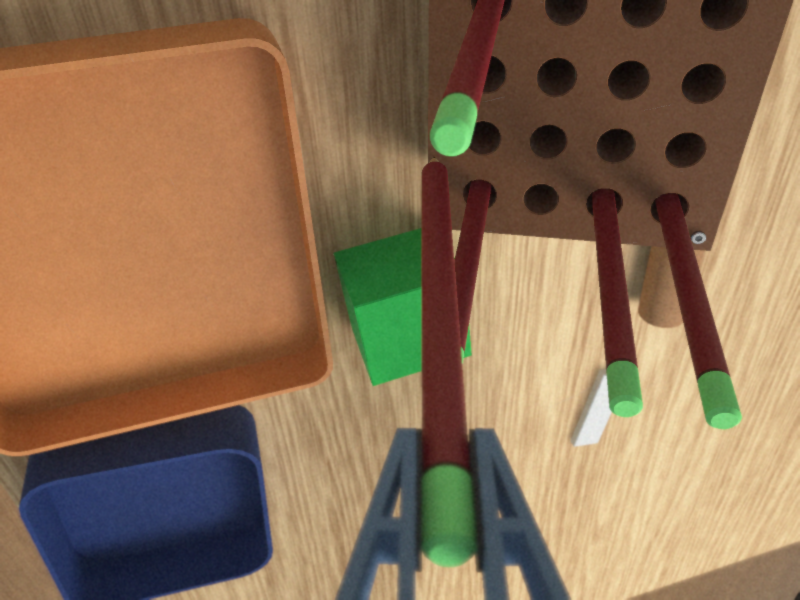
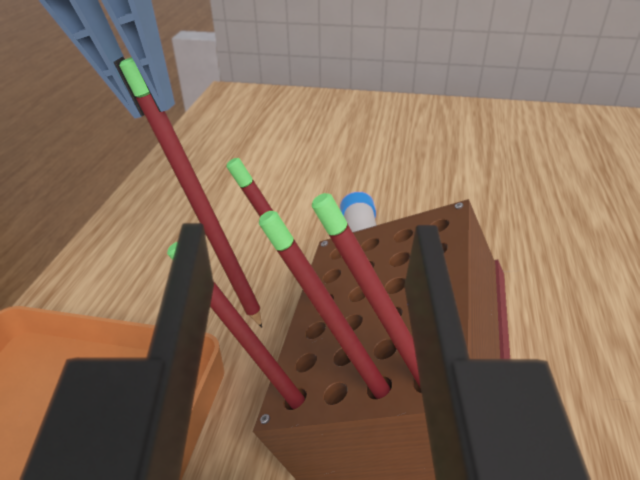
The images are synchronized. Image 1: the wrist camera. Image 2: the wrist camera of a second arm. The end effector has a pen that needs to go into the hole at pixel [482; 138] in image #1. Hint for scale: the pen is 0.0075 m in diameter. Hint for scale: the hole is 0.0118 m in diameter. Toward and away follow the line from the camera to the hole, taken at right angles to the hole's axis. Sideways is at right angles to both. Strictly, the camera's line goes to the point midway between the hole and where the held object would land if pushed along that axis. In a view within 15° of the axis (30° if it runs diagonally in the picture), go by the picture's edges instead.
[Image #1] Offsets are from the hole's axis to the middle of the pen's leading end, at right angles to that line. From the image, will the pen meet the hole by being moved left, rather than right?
No
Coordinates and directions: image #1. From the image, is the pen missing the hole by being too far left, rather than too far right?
Yes
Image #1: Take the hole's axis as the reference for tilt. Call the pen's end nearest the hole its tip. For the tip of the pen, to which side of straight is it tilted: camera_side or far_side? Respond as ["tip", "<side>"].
["tip", "far_side"]
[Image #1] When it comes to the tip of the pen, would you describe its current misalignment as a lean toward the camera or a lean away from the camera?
Away
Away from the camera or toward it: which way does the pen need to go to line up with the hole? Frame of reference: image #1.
away
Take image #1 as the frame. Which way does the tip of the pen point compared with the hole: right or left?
Left
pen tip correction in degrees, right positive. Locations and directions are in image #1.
9
